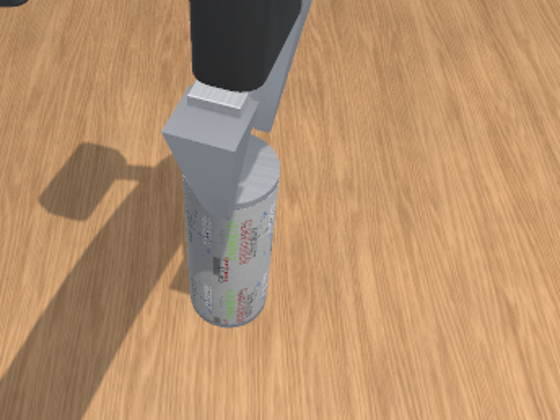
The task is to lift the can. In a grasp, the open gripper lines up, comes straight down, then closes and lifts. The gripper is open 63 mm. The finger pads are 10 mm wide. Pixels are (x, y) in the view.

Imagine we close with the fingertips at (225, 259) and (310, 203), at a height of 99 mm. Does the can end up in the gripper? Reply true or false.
false
